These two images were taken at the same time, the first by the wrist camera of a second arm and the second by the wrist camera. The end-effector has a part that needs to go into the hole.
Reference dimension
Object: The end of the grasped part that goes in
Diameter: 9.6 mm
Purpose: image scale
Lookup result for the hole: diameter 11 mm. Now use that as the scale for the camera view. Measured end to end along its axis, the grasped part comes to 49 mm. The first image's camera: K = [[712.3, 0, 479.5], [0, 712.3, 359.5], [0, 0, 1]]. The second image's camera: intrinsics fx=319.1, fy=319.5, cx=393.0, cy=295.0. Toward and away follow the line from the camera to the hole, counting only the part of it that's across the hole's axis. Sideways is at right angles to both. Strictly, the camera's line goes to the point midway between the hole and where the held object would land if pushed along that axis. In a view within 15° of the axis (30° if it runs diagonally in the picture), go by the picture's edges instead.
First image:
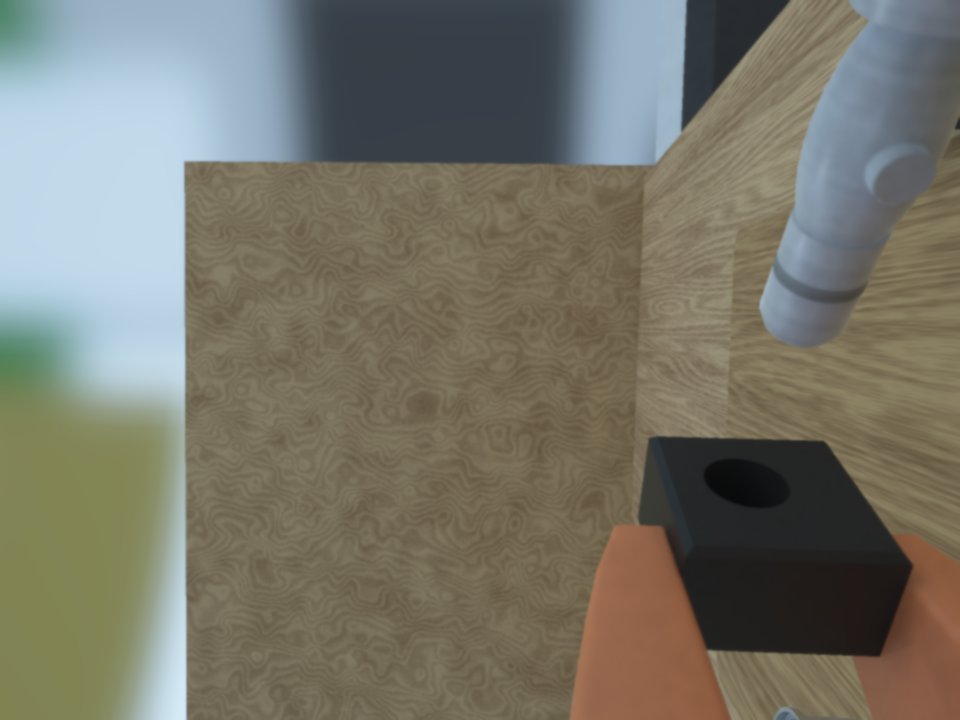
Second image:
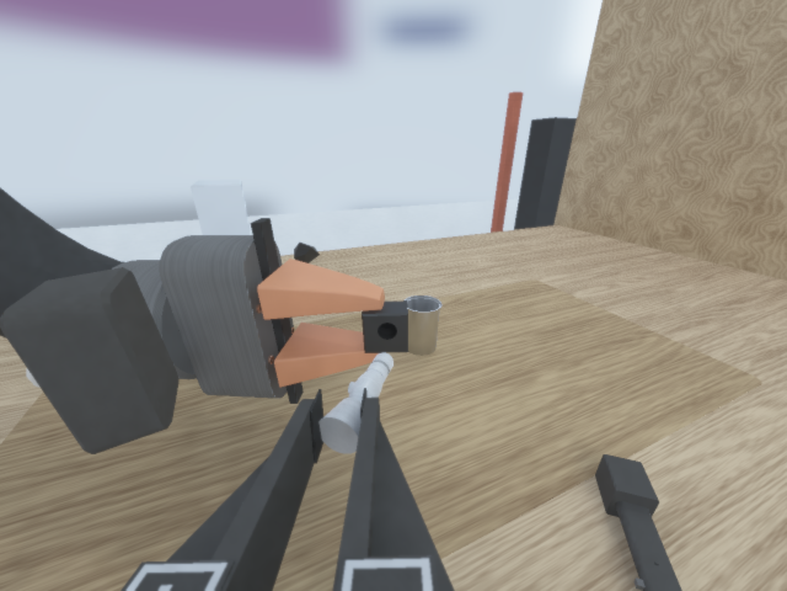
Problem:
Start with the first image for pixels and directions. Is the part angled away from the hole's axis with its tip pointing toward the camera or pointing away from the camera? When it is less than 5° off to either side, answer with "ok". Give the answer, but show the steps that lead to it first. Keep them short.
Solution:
If it were straight, the part would be seen about 68° from end-on
It's seen about 50° from end-on
Its back end leans 68 - 50 = 18° toward the camera, so its tip points away from the camera
Final answer: Away
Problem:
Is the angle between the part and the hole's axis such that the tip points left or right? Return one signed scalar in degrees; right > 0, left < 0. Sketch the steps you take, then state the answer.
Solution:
Tip at [798, 324]
30 mm back along its center line: [901, 73]
If it were straight, that would be at [861, 44]
The difference has a component of 42.2 px right
At about 12.09 px/mm, that's 42.2 / 12.09 = 3.5 mm
Its back end leans asin(3.5 / 30) = 7° that way, so its tip points left
Final answer: -7
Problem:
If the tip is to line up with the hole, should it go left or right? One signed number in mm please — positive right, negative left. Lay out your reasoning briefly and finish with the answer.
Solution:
Tip at [798, 324], hole at [746, 482]
Gap along the axis ≈ 23.3 mm
Pushed straight in, it lands at [761, 485]
Its miss has a component of 15.9 px right
Scale that way ≈ 8.18 px/mm
Offset = 15.9 / 8.18 = 1.9 mm
Final answer: -1.9
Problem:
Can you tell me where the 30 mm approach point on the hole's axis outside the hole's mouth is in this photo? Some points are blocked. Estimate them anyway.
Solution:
[792, 267]
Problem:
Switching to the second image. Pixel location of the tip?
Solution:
[385, 359]
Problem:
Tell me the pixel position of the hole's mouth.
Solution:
[387, 331]
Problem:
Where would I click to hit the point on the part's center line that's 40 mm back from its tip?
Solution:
[349, 418]
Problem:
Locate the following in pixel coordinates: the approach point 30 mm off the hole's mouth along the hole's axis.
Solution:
[386, 364]
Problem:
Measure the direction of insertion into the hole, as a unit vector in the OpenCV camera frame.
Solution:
[-0.01, -0.43, 0.90]
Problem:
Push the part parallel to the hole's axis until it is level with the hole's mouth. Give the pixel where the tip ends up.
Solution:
[386, 334]
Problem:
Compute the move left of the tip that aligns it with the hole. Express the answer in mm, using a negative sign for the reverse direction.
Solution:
-0.5
